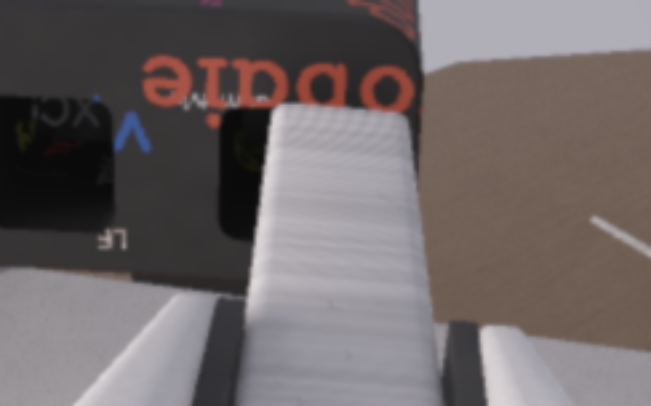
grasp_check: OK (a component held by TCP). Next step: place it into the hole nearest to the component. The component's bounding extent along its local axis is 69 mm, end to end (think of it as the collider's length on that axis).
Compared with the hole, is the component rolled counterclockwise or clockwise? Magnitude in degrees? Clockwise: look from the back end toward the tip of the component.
Clockwise, 3°
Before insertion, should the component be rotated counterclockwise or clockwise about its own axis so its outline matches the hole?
Counterclockwise
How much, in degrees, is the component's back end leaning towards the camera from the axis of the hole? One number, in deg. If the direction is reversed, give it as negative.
0
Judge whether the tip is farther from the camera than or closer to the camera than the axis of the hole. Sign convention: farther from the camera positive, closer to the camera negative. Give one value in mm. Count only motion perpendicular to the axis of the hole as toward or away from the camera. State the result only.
-3.7
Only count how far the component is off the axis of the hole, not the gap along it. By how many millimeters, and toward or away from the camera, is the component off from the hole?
3.7 mm toward the camera.
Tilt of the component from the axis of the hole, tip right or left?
Left
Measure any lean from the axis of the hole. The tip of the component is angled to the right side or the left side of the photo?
It is angled to the left side.
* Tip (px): (335, 171)
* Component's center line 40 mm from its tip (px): (333, 371)
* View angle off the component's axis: 22°
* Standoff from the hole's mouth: 6.0 mm
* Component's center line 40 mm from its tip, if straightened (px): (316, 372)
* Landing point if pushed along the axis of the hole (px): (337, 149)
